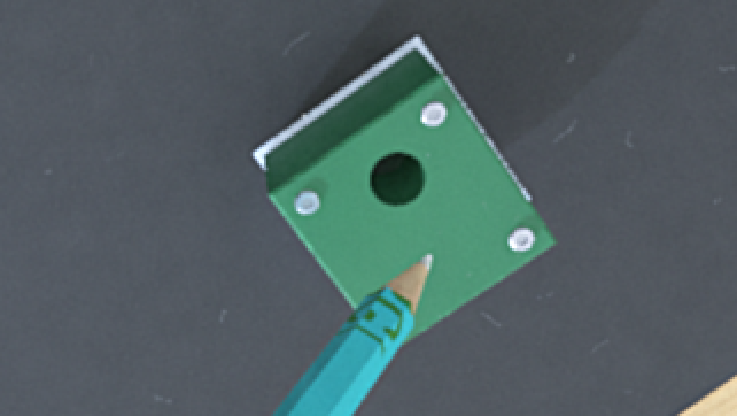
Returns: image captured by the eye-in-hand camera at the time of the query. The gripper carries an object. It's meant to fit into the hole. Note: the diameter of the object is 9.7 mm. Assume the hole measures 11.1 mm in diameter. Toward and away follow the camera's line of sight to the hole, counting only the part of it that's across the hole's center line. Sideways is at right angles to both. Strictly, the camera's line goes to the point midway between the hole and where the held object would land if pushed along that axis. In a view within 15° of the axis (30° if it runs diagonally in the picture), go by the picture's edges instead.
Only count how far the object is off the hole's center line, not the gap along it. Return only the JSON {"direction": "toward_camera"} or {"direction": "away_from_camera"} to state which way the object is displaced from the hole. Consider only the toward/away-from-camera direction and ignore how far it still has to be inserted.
{"direction": "away_from_camera"}

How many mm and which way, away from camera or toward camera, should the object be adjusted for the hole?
12.2 mm toward the camera.

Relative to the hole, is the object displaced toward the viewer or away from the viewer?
Away from the viewer

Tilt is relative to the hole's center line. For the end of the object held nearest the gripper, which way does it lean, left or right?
left
